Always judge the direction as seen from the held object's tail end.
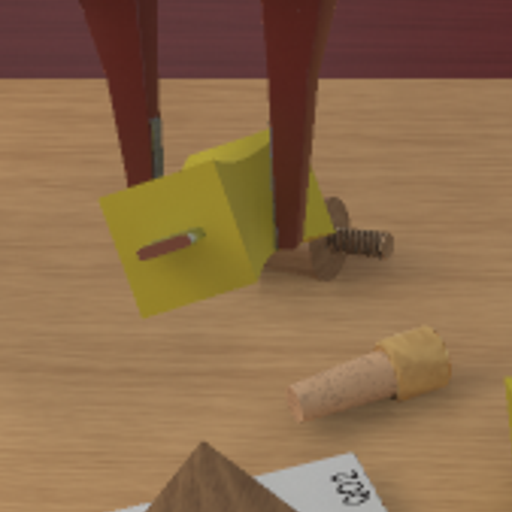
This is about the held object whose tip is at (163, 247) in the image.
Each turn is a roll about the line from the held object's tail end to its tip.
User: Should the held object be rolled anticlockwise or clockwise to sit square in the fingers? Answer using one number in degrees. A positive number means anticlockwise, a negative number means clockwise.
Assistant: 18
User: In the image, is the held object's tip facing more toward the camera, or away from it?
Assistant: Toward
